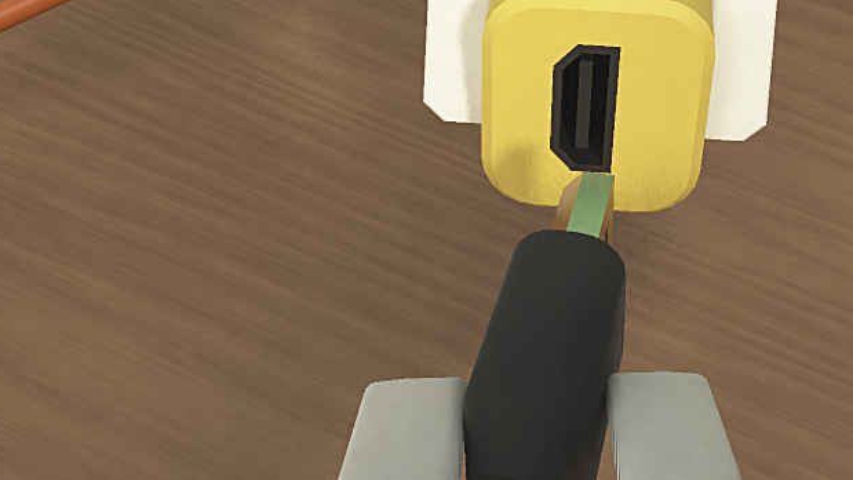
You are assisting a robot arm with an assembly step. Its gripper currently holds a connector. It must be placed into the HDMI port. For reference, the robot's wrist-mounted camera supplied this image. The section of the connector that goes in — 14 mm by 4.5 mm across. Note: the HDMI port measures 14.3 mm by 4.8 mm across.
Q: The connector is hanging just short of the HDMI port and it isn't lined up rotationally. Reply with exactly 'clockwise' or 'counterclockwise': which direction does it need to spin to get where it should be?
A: clockwise
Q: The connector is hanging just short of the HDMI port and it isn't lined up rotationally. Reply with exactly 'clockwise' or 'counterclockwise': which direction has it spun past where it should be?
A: counterclockwise
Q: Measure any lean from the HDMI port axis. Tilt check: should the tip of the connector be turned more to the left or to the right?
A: left
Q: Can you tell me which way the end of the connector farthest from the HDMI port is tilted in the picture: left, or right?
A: Left
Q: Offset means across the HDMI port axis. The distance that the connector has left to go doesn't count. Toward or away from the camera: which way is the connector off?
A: Toward the camera
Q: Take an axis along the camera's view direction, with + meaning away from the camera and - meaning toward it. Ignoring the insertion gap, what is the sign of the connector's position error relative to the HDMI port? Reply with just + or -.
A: -
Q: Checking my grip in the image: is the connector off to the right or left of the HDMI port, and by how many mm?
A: Right, 1.3 mm
